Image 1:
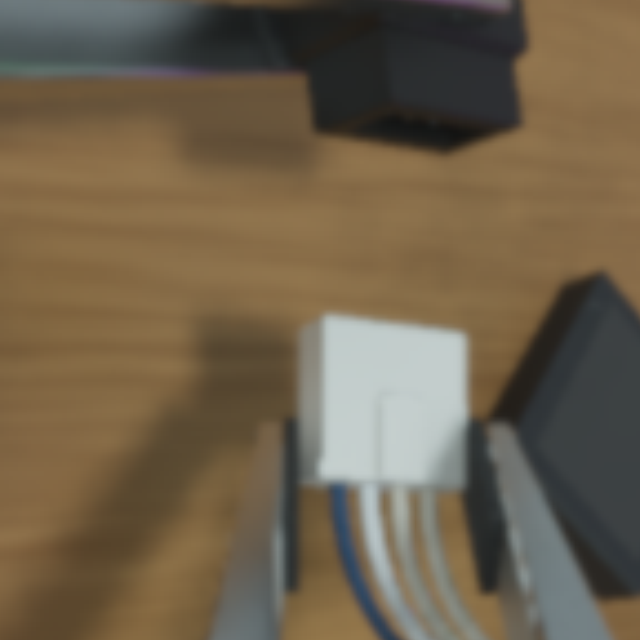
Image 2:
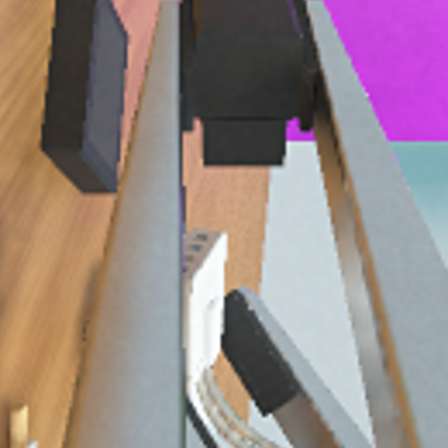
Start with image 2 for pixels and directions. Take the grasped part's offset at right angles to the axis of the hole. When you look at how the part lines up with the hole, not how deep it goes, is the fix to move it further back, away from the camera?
Yes
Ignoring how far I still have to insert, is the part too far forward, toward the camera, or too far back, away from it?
It's too far forward.
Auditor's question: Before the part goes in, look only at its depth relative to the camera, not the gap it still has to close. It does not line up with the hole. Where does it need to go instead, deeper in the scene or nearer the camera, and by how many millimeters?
Deeper in the scene, 3.7 mm
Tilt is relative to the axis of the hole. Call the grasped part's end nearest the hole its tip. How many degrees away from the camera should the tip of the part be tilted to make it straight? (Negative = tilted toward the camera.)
-11°
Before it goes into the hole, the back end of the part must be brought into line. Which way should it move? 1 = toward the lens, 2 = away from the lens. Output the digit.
2
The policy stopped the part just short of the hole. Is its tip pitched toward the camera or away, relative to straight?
Its tip is pitched away from the camera.
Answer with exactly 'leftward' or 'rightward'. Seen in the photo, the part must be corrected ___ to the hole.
rightward
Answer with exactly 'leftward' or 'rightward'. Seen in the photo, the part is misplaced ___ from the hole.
leftward
